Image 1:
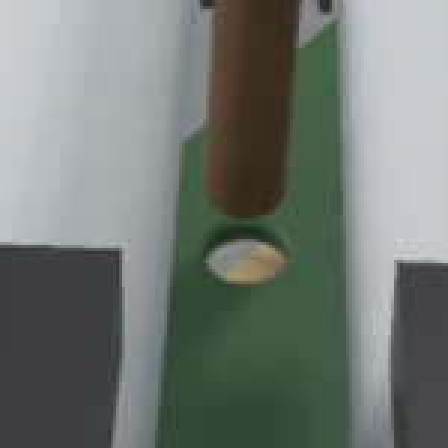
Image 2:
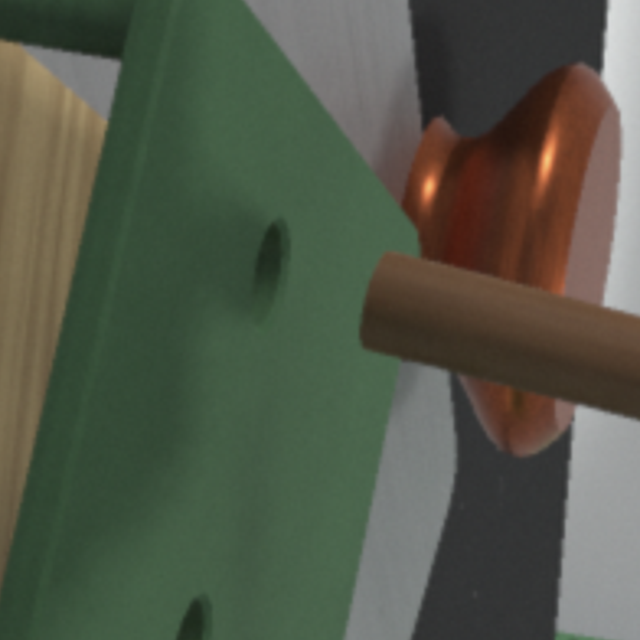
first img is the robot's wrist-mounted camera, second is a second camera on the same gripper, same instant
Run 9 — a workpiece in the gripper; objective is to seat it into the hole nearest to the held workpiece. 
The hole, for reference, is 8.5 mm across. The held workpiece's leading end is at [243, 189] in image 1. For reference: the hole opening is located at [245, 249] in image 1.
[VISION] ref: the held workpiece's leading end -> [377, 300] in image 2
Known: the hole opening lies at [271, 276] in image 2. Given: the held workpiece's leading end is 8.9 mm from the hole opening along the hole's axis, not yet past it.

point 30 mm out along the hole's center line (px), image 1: [241, 7]
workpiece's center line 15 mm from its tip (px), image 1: [251, 73]
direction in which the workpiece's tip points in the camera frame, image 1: [-0.03, 0.86, 0.52]
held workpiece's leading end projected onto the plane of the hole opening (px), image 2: [266, 281]
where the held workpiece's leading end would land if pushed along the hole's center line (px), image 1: [244, 257]
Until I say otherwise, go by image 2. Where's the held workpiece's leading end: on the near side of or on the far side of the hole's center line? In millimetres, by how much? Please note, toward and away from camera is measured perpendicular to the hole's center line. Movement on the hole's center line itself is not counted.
near side, 1.1 mm
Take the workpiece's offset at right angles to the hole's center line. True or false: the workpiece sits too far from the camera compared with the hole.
False
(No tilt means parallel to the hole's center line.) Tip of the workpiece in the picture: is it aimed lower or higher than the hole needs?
higher
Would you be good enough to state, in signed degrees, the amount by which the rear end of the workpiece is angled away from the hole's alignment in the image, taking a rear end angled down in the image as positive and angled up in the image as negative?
+5°
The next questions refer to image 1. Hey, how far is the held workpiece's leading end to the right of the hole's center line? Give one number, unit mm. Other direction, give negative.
-0.1
